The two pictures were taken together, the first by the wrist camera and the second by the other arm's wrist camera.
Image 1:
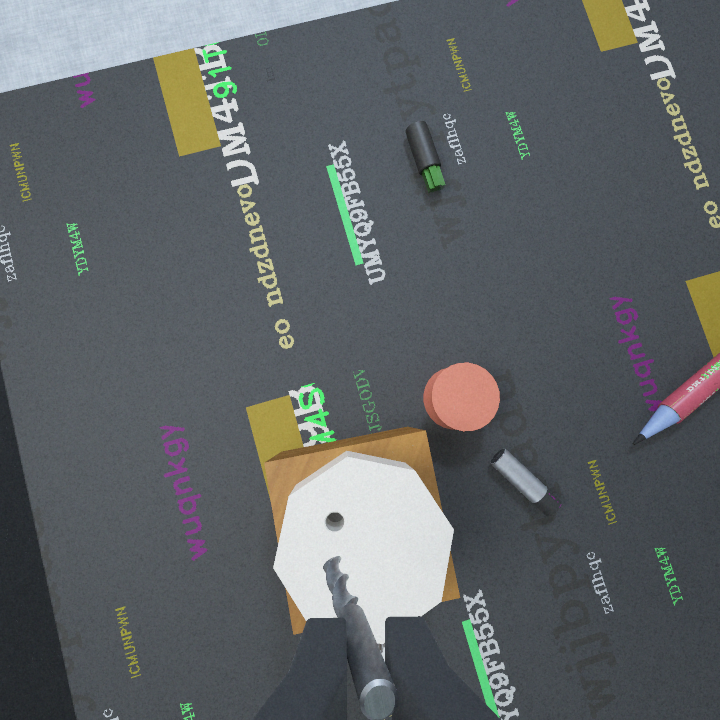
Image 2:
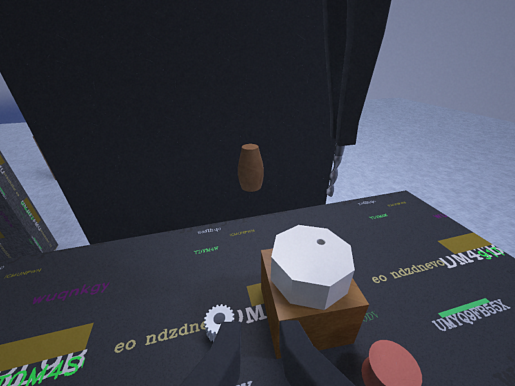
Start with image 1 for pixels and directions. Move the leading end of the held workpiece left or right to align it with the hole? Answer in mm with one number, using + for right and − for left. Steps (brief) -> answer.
Leading end at [332, 562], hole at [334, 522]
Gap along the axis ≈ 57.4 mm
Pushed straight in, it lands at [334, 522]
Its miss has a component of 0.0 px left
Scale that way ≈ 2.23 px/mm
Offset = 0.0 / 2.23 = 0.0 mm
Answer: 0.0
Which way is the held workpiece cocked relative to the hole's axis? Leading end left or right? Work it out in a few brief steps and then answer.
Leading end at [332, 562]
50 mm back along its center line: [356, 634]
If it were straight, that would be at [327, 634]
The difference has a component of 29.1 px right
At about 4.5 px/mm, that's 29.1 / 4.5 = 6.5 mm
Its back end leans asin(6.5 / 50) = 7° that way, so its leading end points left
Answer: left
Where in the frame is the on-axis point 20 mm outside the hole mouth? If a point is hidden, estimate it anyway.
[334, 533]
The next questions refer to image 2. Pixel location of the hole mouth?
[320, 241]
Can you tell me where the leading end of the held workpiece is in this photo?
[329, 194]
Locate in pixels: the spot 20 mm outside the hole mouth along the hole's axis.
[323, 226]
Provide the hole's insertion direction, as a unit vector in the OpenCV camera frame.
[0.01, 0.85, 0.52]
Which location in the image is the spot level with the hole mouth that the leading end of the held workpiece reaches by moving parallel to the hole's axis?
[320, 241]
